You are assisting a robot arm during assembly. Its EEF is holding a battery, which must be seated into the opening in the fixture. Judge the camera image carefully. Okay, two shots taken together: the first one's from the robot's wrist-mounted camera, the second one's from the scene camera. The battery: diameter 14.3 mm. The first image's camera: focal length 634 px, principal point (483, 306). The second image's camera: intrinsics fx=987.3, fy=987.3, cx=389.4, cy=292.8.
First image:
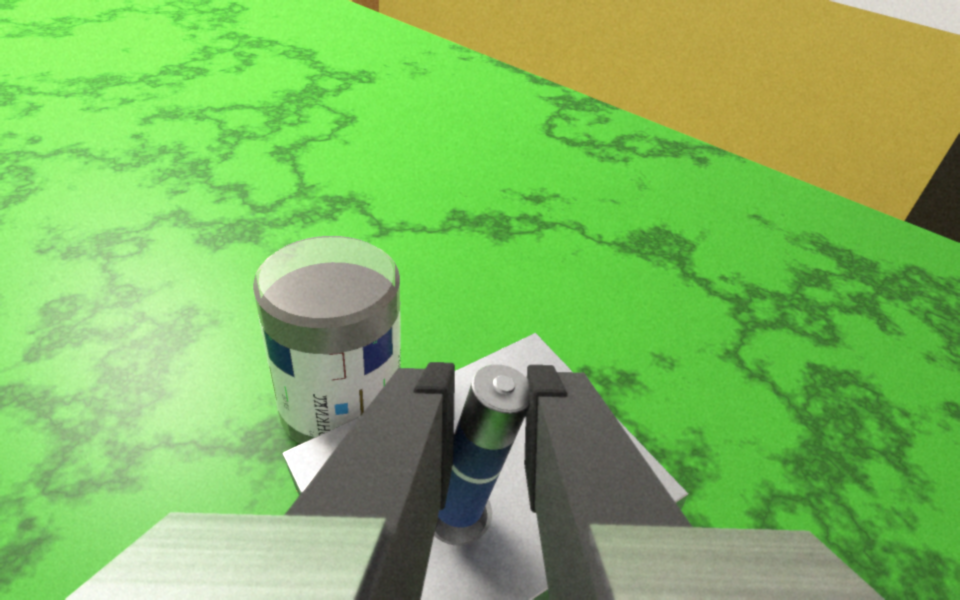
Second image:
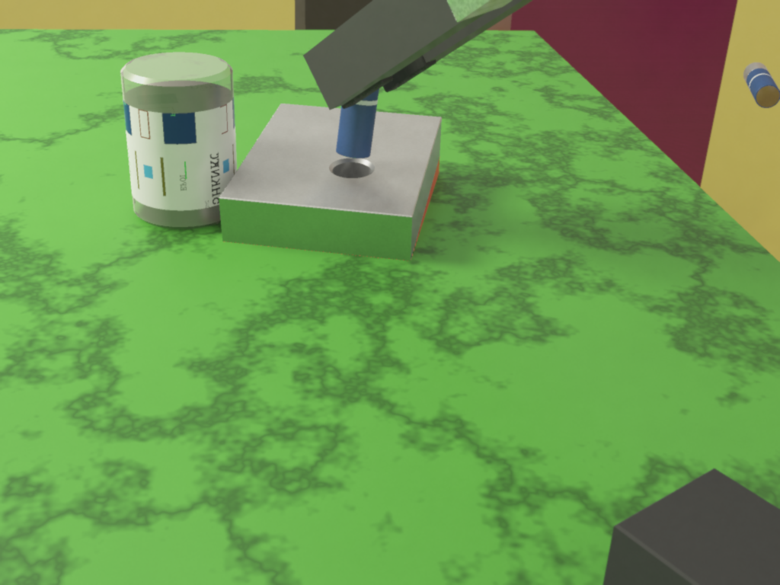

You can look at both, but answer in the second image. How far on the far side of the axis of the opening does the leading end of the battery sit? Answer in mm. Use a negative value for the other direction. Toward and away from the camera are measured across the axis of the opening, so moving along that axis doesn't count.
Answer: -0.7

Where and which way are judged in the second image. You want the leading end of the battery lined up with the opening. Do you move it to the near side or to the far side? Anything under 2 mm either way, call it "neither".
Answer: neither

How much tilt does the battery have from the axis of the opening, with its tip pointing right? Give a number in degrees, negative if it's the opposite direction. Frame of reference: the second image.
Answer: -7.0

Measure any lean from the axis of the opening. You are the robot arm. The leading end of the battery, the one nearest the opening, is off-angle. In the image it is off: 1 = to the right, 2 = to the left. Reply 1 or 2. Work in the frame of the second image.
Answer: 2

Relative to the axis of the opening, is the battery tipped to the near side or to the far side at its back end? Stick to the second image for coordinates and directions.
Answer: far side
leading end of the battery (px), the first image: (457, 504)
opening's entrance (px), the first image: (458, 513)
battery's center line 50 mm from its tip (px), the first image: (503, 386)
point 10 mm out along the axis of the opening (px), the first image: (458, 495)
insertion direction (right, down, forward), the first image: [-0.01, 0.72, 0.70]
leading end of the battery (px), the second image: (353, 154)
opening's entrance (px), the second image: (351, 167)
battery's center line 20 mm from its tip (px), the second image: (359, 105)
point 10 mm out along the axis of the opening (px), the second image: (351, 145)
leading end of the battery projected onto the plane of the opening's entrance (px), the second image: (352, 168)
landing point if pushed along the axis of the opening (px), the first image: (458, 515)

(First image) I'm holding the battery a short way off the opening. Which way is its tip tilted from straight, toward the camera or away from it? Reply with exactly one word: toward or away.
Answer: toward

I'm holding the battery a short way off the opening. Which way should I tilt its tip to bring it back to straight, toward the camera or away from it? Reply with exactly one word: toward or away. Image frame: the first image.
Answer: away
